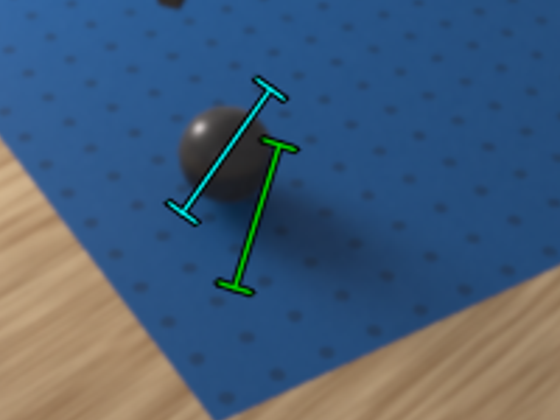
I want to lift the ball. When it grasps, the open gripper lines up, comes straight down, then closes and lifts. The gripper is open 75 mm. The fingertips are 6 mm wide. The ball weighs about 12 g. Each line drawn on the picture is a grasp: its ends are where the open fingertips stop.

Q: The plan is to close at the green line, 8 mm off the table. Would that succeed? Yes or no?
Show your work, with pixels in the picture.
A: Open fingertips: [234, 287] and [279, 144]
Way in: clear.
The fingers overlap it by 20 mm from their tips.
They only catch its edge, so the first finger pushes it aside.
Answer: No
